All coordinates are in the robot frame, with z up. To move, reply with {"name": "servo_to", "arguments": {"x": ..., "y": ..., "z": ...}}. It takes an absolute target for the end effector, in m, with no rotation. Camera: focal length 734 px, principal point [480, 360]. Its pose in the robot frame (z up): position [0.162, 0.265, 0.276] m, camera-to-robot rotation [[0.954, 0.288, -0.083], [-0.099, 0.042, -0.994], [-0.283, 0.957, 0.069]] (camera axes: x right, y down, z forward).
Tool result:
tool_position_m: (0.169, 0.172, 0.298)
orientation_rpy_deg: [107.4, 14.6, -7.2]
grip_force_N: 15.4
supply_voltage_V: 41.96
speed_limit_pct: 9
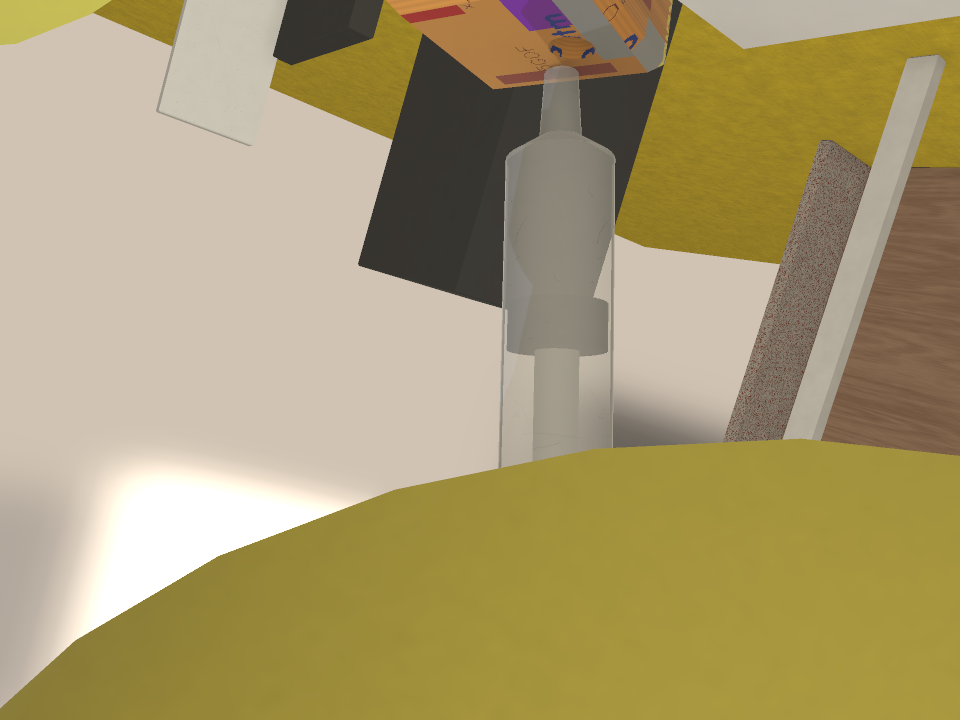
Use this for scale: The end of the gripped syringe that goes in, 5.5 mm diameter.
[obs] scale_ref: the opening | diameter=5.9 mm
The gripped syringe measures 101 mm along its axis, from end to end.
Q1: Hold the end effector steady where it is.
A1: {"name": "servo_to", "arguments": {"x": 0.169, "y": 0.172, "z": 0.298}}
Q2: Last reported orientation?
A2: [107.4, 14.6, -7.2]
